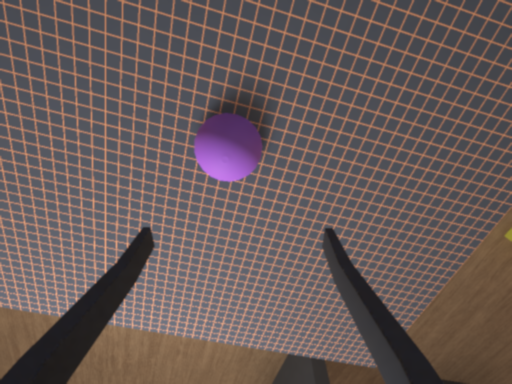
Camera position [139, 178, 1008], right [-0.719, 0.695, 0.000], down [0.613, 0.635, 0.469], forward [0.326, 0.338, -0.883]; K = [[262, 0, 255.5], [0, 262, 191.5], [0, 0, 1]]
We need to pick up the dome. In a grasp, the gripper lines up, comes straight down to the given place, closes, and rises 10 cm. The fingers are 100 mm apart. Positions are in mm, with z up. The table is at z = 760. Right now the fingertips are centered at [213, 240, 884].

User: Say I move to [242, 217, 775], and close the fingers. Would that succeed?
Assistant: No.

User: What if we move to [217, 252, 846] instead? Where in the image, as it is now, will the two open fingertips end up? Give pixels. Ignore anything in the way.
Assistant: [182, 217] and [317, 217]

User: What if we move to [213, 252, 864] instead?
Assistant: [178, 229] and [327, 229]

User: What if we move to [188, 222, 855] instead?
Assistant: [169, 170] and [328, 170]

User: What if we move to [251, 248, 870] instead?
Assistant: [137, 262] and [282, 263]
